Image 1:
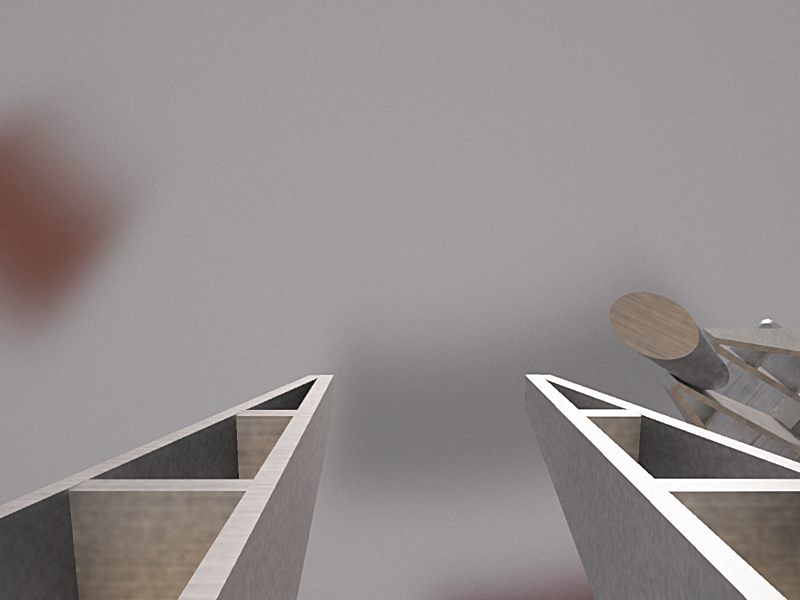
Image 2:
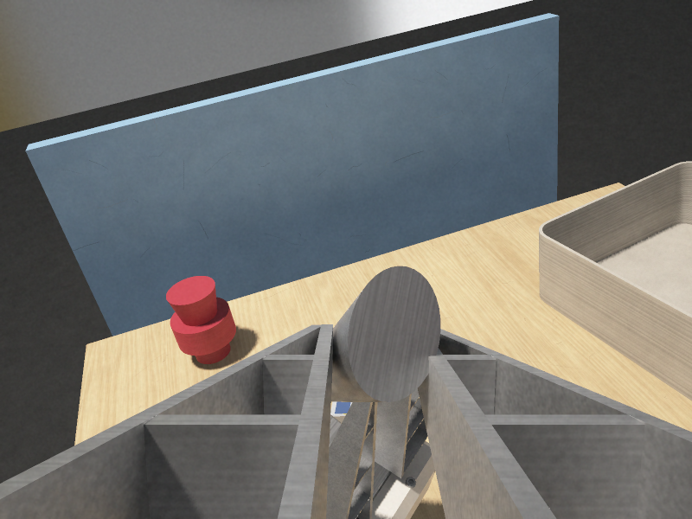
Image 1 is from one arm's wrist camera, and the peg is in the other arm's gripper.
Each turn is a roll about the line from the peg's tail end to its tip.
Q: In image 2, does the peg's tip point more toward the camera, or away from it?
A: Away
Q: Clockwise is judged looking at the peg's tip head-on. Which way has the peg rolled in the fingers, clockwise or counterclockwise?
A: Counterclockwise
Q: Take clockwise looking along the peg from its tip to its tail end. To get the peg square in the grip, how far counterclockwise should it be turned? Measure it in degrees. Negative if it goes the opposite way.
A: -11.6
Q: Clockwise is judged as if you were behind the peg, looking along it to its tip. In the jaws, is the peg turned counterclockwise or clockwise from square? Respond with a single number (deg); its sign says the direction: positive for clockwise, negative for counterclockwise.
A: 11.6
